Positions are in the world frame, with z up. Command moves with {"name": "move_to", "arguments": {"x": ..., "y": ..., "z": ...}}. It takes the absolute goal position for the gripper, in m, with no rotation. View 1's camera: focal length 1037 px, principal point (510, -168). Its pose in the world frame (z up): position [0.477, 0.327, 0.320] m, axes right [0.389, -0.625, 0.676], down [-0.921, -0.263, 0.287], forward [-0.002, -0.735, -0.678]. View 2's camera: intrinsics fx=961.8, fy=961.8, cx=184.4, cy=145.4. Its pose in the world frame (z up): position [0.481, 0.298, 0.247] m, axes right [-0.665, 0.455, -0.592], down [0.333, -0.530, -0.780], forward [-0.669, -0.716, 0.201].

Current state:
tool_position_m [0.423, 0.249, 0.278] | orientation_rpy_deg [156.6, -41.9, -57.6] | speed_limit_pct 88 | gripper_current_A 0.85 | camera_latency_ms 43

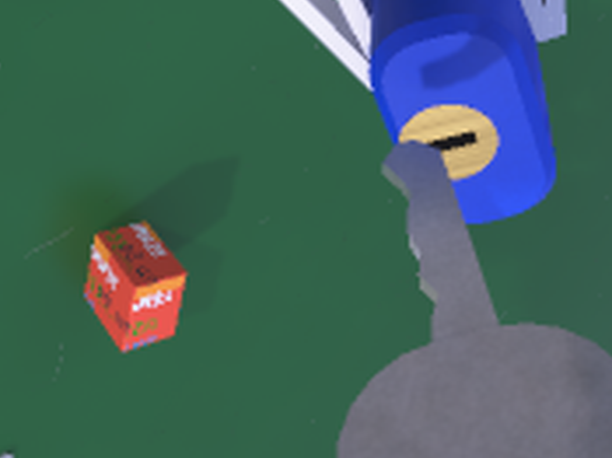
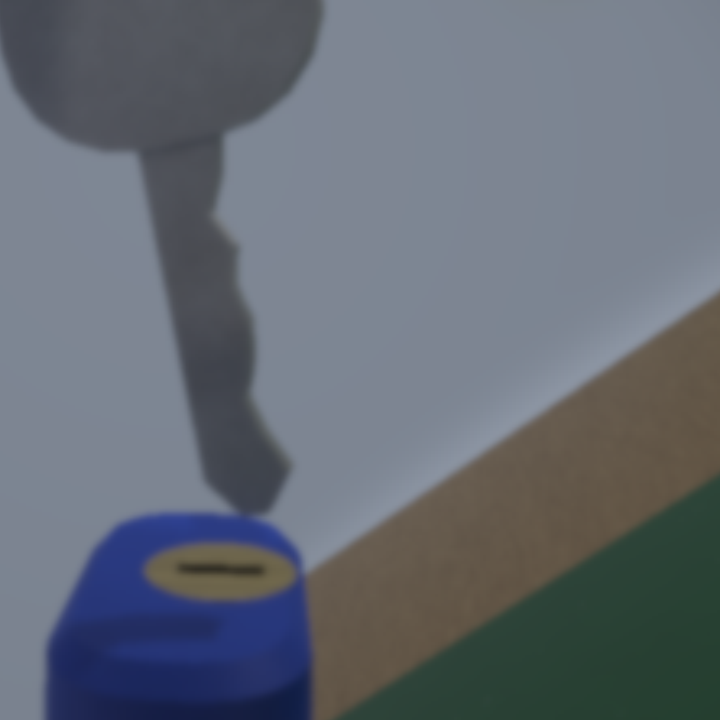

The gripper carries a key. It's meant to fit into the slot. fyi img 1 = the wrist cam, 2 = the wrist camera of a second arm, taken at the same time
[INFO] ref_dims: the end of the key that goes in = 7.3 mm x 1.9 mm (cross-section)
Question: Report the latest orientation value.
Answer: [156.6, -41.9, -57.6]
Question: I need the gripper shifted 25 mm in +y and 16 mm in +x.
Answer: {"name": "move_to", "arguments": {"x": 0.439, "y": 0.274, "z": 0.278}}
